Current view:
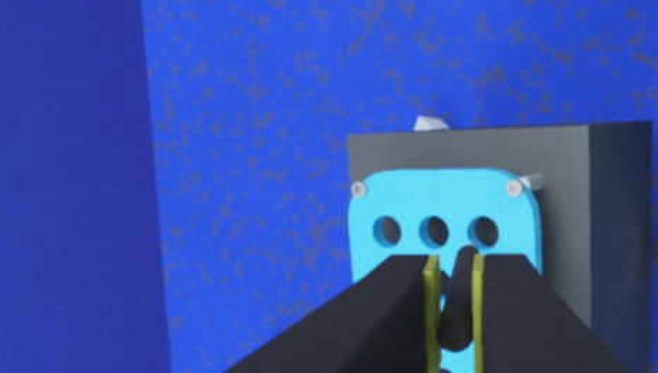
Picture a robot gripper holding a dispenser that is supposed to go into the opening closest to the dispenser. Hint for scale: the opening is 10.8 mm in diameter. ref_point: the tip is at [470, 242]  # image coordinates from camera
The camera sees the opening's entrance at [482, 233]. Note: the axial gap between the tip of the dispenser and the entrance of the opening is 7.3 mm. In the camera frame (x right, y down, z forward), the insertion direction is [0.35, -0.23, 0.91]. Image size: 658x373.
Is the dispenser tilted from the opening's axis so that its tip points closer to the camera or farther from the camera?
Farther

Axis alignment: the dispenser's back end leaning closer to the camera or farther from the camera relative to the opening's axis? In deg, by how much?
Closer, 19 deg

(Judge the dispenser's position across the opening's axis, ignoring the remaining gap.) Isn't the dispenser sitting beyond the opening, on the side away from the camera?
Yes

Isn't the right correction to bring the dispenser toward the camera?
Yes
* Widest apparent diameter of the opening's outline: 35 px
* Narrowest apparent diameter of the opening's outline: 32 px
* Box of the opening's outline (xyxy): [466, 215, 499, 250]
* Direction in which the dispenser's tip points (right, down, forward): [0.00, -0.25, 0.97]
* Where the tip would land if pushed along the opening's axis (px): [479, 238]

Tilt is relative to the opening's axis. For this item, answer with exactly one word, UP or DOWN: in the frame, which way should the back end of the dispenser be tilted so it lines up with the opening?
UP

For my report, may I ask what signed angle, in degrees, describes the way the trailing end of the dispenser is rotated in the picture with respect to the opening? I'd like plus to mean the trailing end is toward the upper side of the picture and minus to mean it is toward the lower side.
-8°

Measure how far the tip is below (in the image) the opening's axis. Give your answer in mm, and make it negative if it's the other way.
1.3

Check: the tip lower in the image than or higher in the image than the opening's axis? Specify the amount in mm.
Lower, 1.3 mm
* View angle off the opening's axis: 23 deg
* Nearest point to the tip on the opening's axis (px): [474, 236]
